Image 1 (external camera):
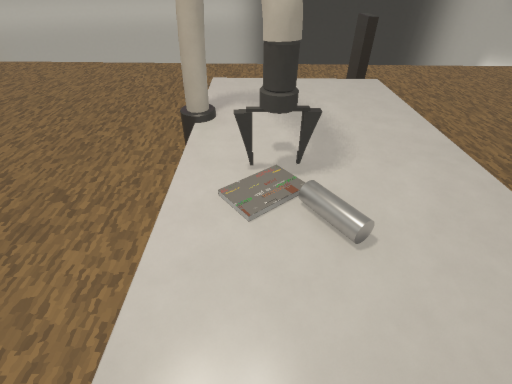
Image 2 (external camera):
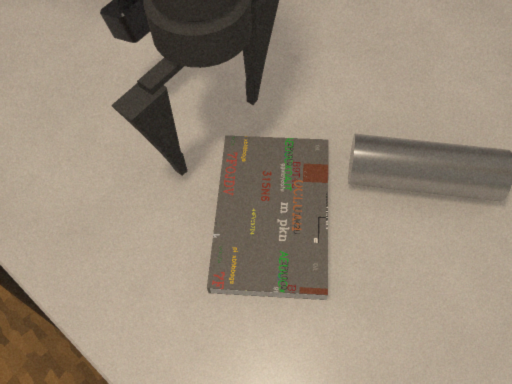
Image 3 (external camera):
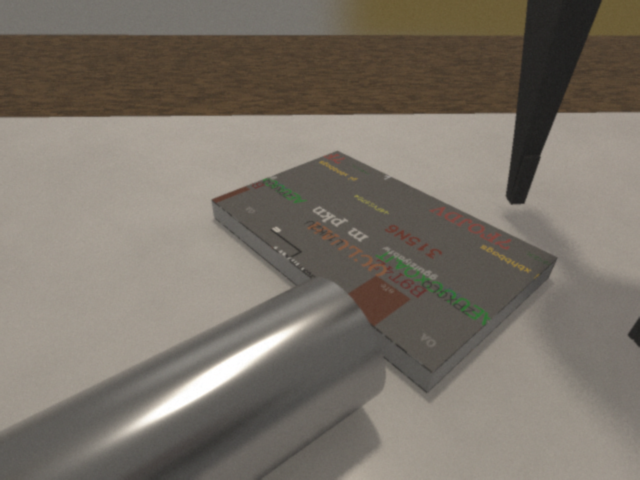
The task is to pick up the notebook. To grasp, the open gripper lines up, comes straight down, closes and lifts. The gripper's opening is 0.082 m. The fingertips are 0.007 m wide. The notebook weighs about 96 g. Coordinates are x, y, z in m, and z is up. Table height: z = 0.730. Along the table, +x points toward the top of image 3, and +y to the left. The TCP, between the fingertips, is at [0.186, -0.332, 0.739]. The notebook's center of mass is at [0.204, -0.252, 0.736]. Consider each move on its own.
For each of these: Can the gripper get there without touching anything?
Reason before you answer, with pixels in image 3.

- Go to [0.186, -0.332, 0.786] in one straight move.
Path of the gripper's tip: [566, 257] to [615, 151]
Height above the table: 0.009 m to 0.056 m
Nothing is in the way.
Answer: Yes

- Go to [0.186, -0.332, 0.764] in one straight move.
Path of the gripper's tip: [566, 257] to [589, 206]
Height above the table: 0.009 m to 0.034 m
Nothing is in the way.
Answer: Yes
